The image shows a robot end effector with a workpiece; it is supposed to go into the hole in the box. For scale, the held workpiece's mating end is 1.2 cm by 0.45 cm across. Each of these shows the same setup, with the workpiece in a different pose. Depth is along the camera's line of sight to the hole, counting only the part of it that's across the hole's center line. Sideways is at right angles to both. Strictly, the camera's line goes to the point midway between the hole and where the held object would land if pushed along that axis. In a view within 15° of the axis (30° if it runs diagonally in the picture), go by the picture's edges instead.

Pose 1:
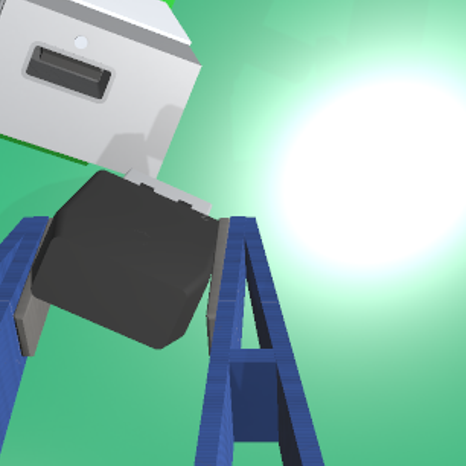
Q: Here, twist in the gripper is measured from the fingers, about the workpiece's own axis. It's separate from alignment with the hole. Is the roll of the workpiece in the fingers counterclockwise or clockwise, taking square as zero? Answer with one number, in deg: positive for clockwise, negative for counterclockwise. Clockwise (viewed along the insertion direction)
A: 25
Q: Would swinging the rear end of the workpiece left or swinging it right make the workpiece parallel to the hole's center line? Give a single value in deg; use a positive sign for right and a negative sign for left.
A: 14
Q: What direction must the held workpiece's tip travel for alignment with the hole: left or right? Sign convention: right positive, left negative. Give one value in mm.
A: -11
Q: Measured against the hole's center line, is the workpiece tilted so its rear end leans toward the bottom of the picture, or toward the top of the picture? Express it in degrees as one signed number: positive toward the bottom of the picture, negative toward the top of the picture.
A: -6
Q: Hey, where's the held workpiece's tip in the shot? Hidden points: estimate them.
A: (165, 200)
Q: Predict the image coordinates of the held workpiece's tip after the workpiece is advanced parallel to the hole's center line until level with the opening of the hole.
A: (146, 136)
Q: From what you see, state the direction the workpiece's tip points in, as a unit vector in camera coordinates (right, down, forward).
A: [0.00, -0.17, 0.99]

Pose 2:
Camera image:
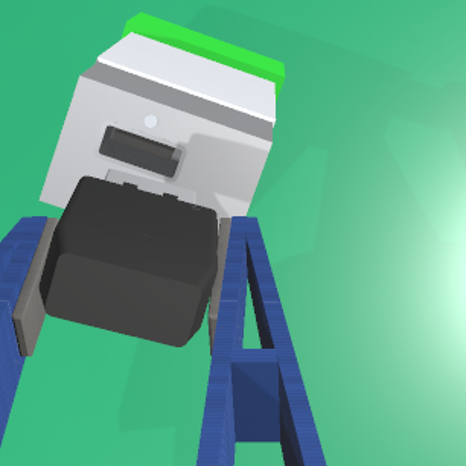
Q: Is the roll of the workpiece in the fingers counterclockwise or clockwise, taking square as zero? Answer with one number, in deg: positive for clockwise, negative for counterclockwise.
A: 17
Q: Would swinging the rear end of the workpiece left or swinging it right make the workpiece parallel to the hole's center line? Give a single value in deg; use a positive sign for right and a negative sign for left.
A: -3
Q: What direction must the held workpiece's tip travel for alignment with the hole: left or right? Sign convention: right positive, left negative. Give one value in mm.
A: -4
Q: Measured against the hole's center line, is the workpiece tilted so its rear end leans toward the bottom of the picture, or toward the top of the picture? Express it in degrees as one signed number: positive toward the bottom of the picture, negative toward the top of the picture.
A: 1
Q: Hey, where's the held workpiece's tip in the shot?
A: (148, 195)
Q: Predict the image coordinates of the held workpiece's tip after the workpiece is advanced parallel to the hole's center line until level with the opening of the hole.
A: (166, 155)
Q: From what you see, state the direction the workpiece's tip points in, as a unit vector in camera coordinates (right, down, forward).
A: [-0.10, -0.21, 0.97]

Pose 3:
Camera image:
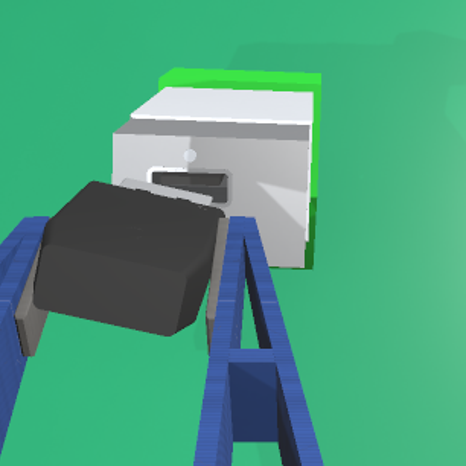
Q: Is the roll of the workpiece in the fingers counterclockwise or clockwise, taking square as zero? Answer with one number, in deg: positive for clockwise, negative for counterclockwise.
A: 13
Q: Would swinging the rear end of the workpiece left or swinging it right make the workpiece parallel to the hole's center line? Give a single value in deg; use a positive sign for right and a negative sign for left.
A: 0
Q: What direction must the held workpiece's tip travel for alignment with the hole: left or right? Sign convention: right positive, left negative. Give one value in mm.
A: 0
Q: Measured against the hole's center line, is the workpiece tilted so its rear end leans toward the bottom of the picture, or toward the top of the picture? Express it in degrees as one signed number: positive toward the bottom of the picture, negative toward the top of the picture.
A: 0
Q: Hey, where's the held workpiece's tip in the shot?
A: (165, 202)
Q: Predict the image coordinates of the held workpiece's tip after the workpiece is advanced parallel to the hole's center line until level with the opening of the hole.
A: (191, 163)
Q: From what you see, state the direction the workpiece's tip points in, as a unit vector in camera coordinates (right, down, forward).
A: [0.00, -0.15, 0.99]

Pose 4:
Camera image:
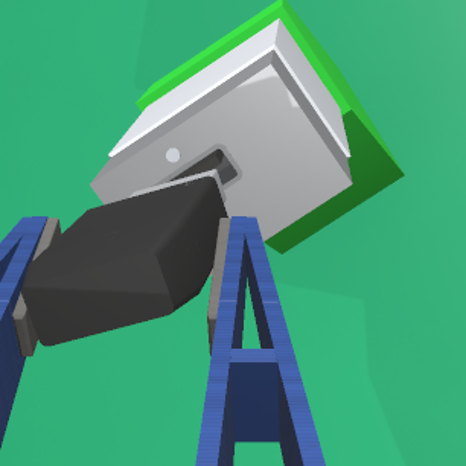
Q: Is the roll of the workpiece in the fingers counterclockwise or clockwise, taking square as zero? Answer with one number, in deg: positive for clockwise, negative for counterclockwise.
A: -17
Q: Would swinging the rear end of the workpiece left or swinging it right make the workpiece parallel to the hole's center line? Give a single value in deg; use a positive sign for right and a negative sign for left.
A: 5
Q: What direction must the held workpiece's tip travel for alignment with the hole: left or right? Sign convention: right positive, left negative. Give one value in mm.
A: 1
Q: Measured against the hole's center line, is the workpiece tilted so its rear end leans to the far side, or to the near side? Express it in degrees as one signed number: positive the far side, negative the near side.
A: 3
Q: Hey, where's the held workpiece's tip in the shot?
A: (179, 195)
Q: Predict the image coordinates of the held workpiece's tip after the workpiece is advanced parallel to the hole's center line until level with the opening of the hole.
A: (188, 176)
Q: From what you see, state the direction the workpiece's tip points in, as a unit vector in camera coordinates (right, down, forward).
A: [0.08, -0.20, 0.98]

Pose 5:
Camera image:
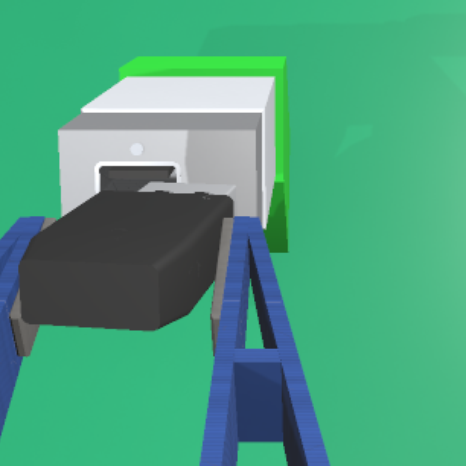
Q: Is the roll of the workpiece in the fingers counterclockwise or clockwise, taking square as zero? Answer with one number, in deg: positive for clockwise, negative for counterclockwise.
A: 0
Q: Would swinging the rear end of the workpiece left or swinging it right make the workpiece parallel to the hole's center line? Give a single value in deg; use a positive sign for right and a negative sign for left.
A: 9
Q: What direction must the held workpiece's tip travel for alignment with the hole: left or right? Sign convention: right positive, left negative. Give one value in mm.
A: -12
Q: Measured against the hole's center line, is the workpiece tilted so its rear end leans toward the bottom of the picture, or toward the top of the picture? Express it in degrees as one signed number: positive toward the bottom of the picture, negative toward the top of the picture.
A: 0
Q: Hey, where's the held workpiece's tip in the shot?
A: (193, 199)
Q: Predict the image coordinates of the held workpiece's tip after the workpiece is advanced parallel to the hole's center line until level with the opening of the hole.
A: (213, 157)
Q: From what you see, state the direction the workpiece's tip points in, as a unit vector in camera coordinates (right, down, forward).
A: [0.15, -0.18, 0.97]

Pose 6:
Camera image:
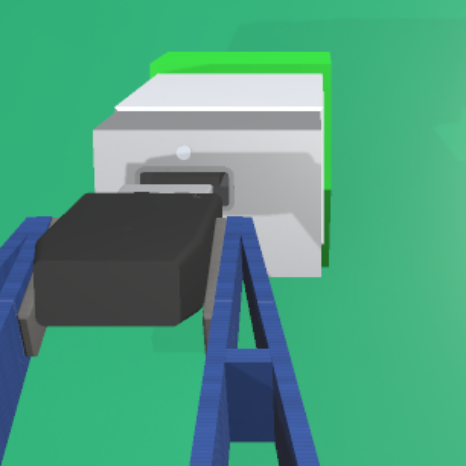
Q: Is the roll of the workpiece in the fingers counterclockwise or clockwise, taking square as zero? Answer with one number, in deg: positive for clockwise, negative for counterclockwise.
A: 0
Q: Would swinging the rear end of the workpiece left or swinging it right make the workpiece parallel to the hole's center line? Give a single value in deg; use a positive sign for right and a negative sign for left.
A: 1
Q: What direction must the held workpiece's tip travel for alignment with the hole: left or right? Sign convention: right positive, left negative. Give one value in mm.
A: 1
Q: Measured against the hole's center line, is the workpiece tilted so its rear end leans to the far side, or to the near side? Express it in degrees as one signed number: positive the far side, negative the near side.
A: 0
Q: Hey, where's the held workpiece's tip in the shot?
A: (168, 200)
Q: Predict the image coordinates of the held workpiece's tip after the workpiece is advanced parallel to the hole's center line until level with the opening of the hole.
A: (174, 190)
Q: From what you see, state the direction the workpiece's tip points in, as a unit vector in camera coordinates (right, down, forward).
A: [0.01, -0.17, 0.99]

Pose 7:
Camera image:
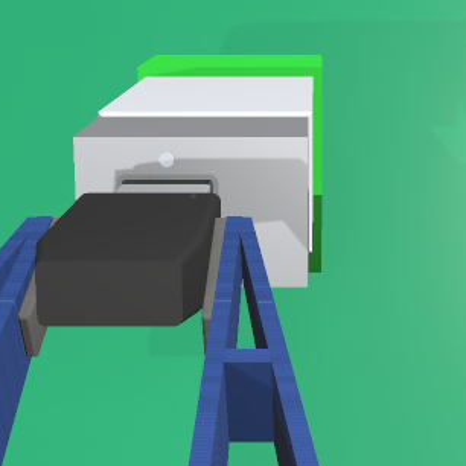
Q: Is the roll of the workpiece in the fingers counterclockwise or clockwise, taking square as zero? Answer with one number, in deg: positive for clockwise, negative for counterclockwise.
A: 0
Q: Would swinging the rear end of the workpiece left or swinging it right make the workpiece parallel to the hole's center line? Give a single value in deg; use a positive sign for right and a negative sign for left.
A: 0
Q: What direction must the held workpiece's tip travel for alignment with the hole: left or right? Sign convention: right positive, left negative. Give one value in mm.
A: 0
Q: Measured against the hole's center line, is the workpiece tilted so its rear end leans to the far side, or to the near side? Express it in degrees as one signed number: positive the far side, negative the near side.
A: 0
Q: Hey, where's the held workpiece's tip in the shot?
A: (165, 200)
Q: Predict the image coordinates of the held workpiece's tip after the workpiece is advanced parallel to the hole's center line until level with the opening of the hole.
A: (167, 197)
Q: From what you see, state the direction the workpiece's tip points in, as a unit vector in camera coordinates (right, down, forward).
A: [0.00, -0.17, 0.99]

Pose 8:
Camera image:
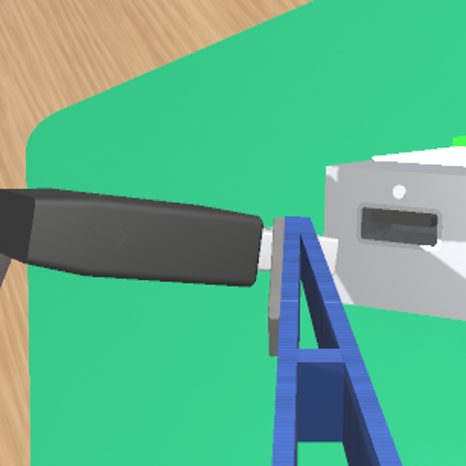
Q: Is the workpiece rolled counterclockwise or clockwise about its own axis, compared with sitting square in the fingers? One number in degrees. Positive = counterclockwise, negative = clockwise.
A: -14
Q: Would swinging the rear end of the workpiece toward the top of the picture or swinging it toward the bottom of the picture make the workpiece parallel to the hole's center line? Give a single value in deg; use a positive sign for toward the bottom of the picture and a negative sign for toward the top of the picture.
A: 18
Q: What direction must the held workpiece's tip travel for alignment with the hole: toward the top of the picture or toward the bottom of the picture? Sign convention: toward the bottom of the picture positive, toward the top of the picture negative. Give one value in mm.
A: 0
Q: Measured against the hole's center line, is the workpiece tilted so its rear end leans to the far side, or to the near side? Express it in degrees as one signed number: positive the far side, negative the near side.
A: 27
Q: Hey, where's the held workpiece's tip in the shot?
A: (311, 252)
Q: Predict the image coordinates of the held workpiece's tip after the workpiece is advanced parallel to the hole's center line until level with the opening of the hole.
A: (399, 227)
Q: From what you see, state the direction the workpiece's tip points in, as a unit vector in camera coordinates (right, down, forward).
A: [0.84, 0.14, 0.53]
